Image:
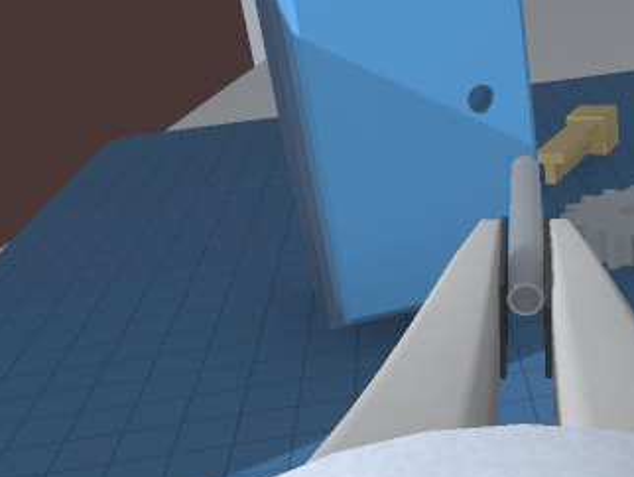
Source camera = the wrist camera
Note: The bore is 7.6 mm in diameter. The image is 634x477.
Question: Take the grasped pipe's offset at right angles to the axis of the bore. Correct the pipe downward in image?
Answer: No
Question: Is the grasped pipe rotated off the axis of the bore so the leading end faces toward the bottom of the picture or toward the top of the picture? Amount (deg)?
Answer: 5° up
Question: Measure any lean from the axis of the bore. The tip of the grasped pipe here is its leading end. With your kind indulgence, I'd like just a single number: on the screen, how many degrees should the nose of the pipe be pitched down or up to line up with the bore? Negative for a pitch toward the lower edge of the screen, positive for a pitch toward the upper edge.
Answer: -5°
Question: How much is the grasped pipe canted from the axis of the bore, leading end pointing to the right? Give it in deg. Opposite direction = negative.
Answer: 19
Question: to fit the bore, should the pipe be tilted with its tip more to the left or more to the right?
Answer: left
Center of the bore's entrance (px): (481,99)
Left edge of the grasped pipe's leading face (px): (511,168)
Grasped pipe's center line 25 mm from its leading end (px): (525,209)
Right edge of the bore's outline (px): (495,98)
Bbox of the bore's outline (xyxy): [467, 84, 495, 113]
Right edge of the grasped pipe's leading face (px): (539,169)
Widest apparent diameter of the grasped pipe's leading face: 28 px
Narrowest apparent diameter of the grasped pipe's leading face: 26 px
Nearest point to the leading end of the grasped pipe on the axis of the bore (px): (540,134)
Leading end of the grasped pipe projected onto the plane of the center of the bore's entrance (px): (469,128)
